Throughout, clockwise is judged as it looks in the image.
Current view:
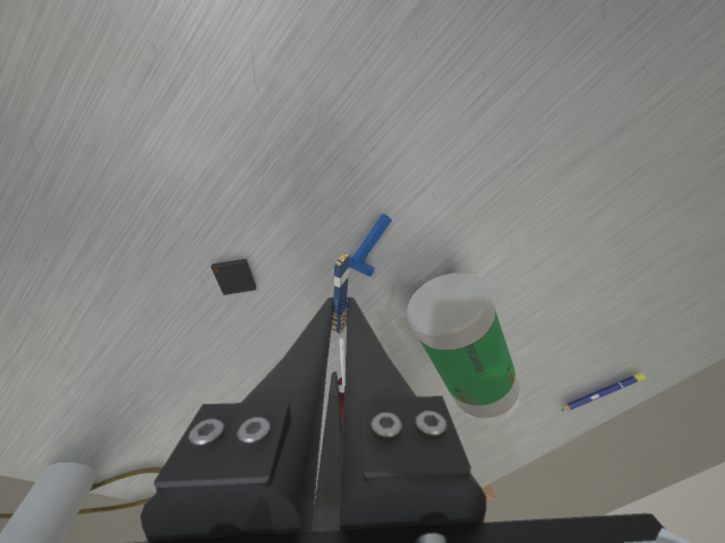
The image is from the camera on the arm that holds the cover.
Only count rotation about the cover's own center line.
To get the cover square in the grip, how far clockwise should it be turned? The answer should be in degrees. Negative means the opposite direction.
-27
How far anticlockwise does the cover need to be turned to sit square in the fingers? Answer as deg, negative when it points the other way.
27
